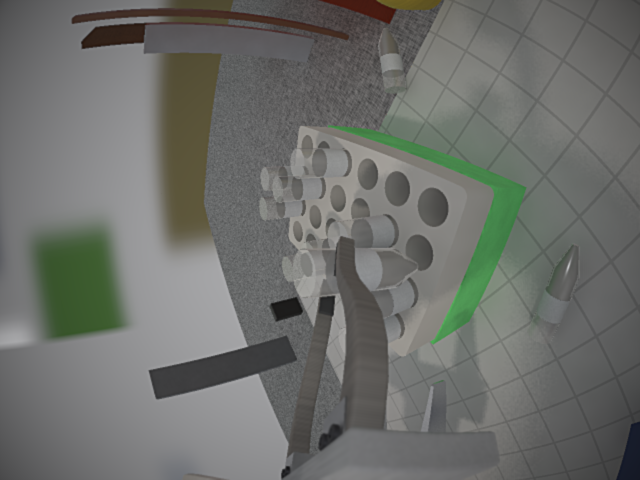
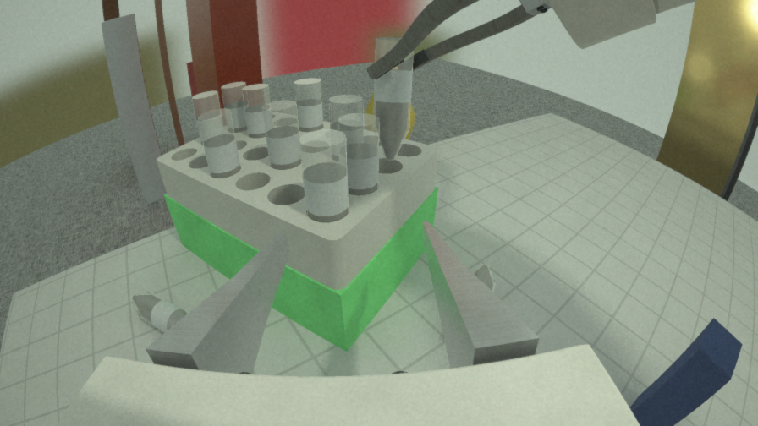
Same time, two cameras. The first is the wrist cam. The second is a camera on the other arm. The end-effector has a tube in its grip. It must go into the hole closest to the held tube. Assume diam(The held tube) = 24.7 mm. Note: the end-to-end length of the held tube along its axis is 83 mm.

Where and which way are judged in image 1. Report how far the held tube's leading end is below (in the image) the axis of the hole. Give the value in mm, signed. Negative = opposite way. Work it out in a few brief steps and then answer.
Tip at [414, 266], hole at [418, 252]
Gap along the axis ≈ 9.0 mm
Pushed straight in, it lands at [423, 263]
Its miss has a component of 11.9 px toward the bottom of the picture
Scale that way ≈ 1.46 px/mm
Offset = 11.9 / 1.46 = 8.2 mm
Final answer: 8.2
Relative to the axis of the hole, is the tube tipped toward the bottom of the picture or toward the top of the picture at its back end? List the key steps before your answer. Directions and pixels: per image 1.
Tip at [414, 266]
50 mm back along its center line: [355, 270]
If it were straight, that would be at [355, 284]
The difference has a component of 13.6 px toward the top of the picture
At about 1.79 px/mm, that's 13.6 / 1.79 = 7.6 mm
Its back end leans asin(7.6 / 50) = 9° that way, so its tip points toward the bottom of the picture
Final answer: up
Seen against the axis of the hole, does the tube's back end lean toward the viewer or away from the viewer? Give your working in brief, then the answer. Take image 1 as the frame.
If it were straight, the tube would be seen about 43° from end-on
It's seen about 41° from end-on
Its back end leans 43 - 41 = 2° toward the viewer, so its tip points away from the viewer
Final answer: toward
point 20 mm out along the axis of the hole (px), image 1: [399, 258]
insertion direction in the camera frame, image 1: [0.86, -0.14, 0.50]
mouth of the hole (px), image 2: [385, 165]
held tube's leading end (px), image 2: [390, 159]
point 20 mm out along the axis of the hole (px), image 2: [386, 140]
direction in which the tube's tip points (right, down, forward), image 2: [-0.03, 0.90, 0.44]
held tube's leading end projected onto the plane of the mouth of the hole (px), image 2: [389, 170]
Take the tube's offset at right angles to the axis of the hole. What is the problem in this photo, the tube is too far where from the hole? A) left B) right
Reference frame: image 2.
B
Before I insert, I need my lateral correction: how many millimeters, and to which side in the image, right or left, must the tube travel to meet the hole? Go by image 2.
3.2 mm, left
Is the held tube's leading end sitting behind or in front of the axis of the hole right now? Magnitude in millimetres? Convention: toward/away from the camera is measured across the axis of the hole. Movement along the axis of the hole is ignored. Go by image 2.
in front, 7.6 mm
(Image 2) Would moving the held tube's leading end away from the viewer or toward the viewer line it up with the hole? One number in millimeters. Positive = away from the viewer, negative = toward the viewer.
7.6
